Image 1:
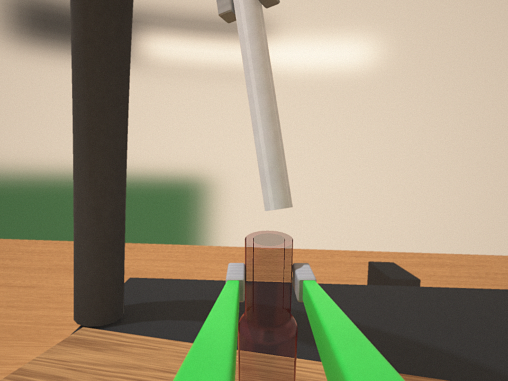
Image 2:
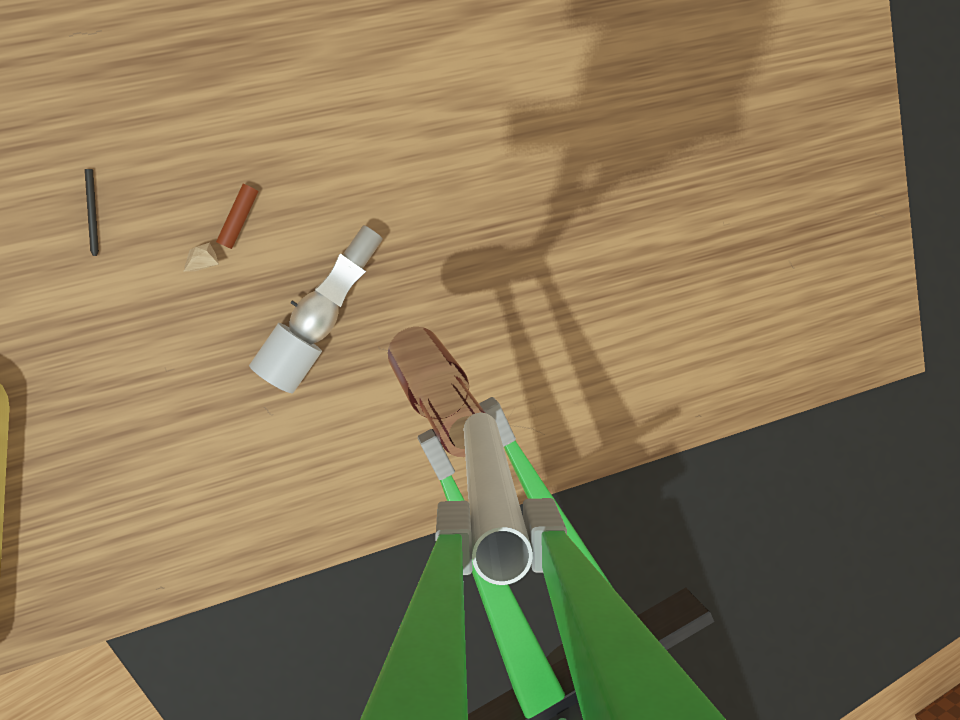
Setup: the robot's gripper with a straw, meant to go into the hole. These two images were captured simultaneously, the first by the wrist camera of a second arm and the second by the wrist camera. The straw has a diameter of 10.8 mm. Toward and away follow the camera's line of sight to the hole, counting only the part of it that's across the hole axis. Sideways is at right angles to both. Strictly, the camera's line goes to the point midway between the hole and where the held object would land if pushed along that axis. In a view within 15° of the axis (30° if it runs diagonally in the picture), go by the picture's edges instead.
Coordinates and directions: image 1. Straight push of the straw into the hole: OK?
No. Swing the straw's tail end 10 degrees to the right and 17 degrees nearer to the camera, pivoting on its leading end. Shift the straw 3.5 mm to the left and 5.1 mm nearer to the camera. Then push it straight in.
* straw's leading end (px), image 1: (278, 209)
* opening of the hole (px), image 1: (268, 239)
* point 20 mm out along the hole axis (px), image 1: (269, 187)
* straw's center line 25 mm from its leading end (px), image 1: (269, 144)
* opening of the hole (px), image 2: (466, 432)
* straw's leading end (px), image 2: (480, 429)
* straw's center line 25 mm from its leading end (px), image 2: (484, 450)
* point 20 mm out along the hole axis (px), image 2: (484, 460)
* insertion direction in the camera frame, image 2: [-0.28, -0.34, 0.90]
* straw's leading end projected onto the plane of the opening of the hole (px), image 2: (471, 415)
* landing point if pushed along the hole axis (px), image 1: (278, 234)

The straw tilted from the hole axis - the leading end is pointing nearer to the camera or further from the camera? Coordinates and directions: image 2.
further

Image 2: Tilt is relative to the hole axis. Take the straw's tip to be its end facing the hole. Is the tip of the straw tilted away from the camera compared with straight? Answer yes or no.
yes
